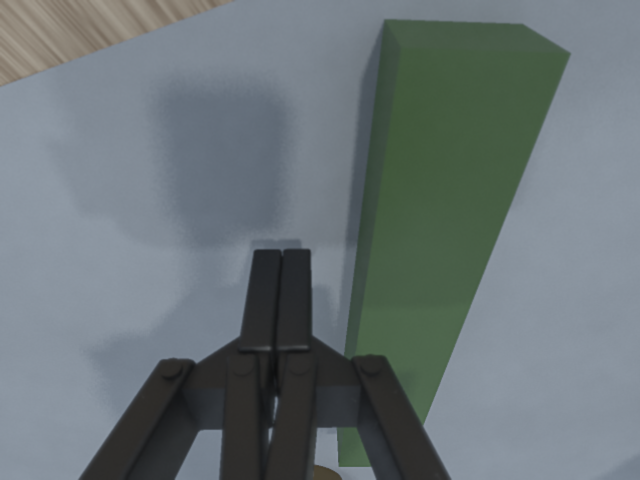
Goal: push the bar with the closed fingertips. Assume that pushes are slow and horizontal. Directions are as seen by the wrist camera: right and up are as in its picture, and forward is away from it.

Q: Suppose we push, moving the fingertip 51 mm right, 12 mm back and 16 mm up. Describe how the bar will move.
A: It slides, and turns clockwise by about 20° (seen from above).

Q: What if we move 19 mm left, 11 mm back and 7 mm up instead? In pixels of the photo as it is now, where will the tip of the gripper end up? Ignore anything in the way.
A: [212, 250]

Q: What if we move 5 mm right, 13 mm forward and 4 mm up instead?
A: [304, 258]
